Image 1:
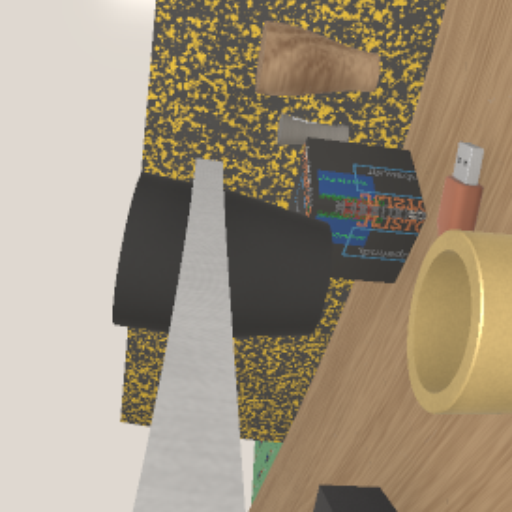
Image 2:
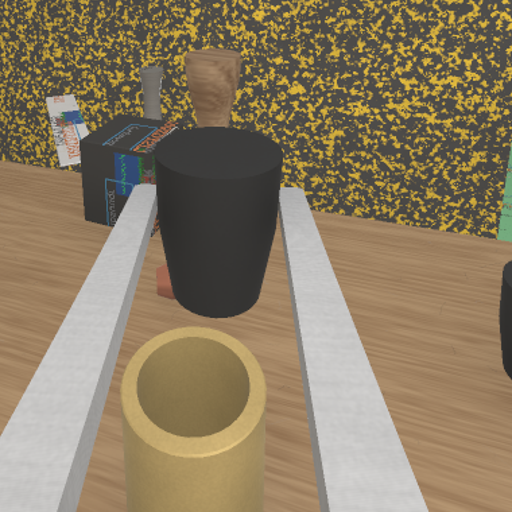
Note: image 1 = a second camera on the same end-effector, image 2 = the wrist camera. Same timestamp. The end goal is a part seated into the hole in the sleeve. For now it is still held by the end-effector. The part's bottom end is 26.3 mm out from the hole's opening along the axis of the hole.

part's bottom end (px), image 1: (317, 278)
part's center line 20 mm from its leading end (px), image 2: (217, 212)
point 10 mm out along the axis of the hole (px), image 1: (393, 318)
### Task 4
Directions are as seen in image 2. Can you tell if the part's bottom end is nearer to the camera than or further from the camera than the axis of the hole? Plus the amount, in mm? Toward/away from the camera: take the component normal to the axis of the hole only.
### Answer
2.5 mm further
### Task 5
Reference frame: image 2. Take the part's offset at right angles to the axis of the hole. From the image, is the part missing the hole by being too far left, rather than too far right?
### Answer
No
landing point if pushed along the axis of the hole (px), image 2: (216, 373)
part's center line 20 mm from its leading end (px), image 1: (213, 263)
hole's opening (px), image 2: (193, 381)
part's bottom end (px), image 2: (215, 285)
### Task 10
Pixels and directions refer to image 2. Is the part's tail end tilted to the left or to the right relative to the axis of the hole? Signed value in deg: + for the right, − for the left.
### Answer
1
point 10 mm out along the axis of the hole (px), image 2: (192, 348)
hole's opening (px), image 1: (439, 321)
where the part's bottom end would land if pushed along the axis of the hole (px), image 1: (444, 289)
